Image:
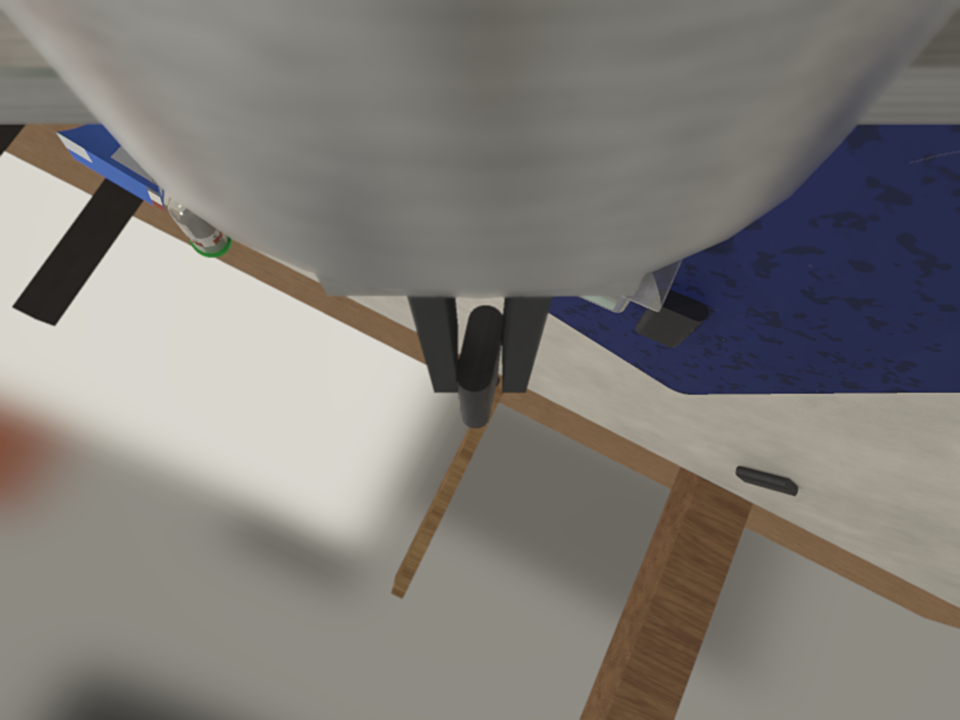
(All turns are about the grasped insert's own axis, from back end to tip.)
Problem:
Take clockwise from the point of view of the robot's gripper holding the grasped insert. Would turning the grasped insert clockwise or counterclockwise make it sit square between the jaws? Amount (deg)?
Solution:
11.4° counterclockwise

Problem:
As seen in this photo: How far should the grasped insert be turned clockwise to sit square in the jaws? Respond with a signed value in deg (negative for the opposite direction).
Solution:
-11.4

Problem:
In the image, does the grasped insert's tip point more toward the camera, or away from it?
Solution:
away
